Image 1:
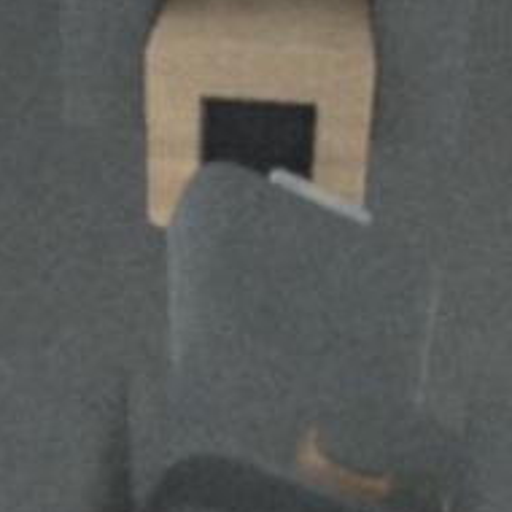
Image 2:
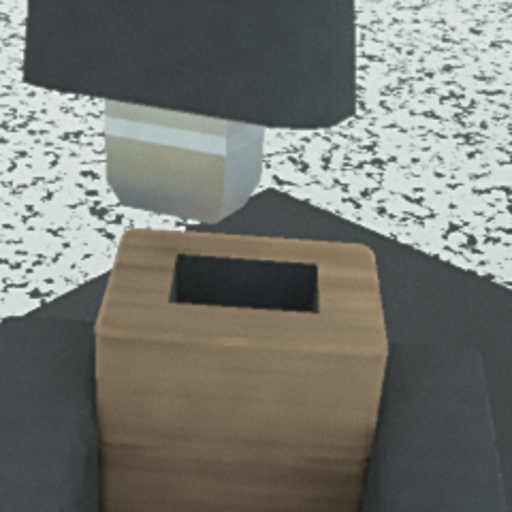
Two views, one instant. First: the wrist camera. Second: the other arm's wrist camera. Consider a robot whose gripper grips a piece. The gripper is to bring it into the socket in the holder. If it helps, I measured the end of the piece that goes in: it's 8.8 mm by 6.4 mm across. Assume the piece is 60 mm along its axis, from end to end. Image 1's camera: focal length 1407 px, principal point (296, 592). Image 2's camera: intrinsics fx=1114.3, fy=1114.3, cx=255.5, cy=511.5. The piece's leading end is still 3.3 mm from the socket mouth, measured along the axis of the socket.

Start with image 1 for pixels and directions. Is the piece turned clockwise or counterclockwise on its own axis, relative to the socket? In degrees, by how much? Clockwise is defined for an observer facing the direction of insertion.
23° clockwise
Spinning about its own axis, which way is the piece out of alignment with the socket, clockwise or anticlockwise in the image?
It's out clockwise.
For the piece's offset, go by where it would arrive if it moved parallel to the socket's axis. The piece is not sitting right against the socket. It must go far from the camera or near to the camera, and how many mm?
Near to the camera, by 4.1 mm.
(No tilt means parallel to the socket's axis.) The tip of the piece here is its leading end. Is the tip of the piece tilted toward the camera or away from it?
toward
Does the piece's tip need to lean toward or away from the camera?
It needs to lean away from the camera.
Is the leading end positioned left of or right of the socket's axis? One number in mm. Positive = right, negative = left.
4.9
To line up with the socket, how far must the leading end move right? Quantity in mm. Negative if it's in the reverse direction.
-4.9
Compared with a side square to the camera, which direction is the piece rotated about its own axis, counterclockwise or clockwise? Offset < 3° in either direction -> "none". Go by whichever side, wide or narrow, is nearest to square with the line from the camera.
Clockwise
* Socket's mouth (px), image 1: (257, 143)
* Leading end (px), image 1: (307, 212)
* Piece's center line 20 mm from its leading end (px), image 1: (299, 341)
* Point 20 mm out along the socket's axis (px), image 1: (241, 239)
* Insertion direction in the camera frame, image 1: [0.03, -0.61, 0.79]
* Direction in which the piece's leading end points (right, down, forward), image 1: [0.04, -0.68, 0.73]
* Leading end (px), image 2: (183, 205)
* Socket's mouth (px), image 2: (245, 282)
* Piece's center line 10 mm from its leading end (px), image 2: (188, 53)
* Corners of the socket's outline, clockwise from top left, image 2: (177, 253), (317, 263), (319, 313), (168, 302)
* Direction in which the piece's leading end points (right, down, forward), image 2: [-0.06, 0.84, 0.53]
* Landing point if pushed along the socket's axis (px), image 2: (182, 250)
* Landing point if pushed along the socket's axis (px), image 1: (308, 197)
